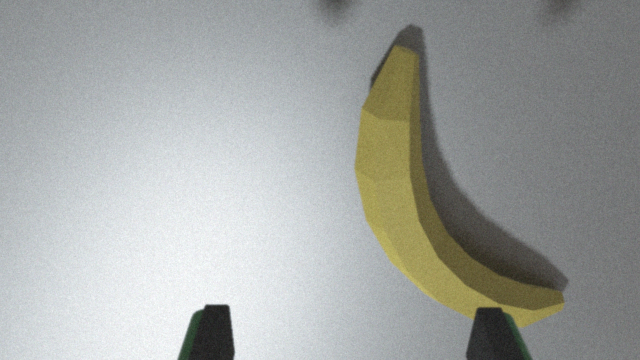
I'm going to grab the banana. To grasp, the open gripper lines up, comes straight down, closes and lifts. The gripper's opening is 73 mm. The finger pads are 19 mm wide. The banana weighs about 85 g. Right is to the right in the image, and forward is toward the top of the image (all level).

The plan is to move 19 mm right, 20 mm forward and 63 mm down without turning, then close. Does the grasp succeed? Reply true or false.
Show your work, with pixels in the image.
Open fingertips: (302, 175) and (482, 177)
Their height above the table: 31 mm
Way in: clear.
Between the pads: nothing. They close 4 mm short of it.
Answer: false

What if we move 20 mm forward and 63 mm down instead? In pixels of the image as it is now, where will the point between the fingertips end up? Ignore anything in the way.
(345, 175)

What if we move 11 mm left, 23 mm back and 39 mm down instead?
(318, 296)

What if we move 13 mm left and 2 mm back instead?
(310, 334)
